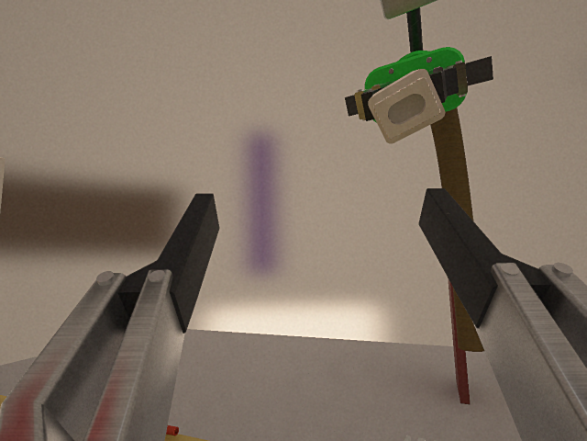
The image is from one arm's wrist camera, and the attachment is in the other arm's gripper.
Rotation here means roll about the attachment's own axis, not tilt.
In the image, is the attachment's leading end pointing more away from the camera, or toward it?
Toward

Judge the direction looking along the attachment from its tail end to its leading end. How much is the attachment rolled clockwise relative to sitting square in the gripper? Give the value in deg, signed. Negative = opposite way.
15

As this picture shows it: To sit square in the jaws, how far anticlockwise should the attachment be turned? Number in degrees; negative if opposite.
-15
